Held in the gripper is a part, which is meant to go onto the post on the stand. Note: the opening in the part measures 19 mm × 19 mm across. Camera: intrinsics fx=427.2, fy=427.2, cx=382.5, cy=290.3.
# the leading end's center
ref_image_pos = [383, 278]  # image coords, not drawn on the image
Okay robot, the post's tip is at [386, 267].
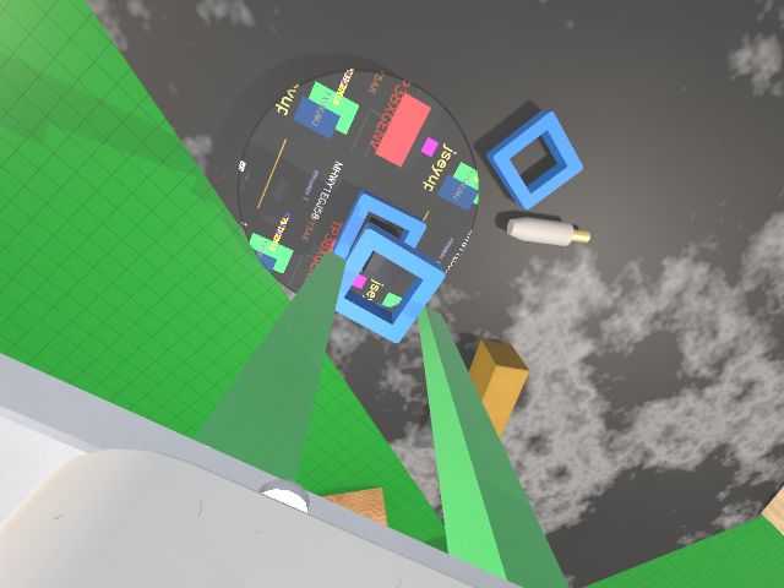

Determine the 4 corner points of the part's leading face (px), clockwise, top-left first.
[368, 220], [442, 265], [396, 331], [325, 292]

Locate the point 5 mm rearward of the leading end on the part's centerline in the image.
[383, 283]

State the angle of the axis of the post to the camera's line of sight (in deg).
21

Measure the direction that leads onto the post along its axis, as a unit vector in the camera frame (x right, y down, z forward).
[-0.09, -0.40, 0.91]

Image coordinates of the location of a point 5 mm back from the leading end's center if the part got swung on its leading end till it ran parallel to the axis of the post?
[384, 284]

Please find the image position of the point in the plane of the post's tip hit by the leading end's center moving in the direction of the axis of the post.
[382, 276]

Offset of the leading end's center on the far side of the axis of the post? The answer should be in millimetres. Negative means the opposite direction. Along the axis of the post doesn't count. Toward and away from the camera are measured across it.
3.3

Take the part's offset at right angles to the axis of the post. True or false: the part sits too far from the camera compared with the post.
True

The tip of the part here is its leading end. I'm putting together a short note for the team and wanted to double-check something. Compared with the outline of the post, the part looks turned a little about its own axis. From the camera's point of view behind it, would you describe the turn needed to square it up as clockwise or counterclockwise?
Counterclockwise

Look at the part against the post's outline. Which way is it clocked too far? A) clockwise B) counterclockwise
A

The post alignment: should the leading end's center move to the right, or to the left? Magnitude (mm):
1.9 mm right

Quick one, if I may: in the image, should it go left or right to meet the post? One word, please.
right

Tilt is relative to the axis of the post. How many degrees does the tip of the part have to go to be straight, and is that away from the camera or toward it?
4°, toward the camera

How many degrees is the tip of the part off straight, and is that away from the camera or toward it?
4°, away from the camera

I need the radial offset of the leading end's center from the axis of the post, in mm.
3.9
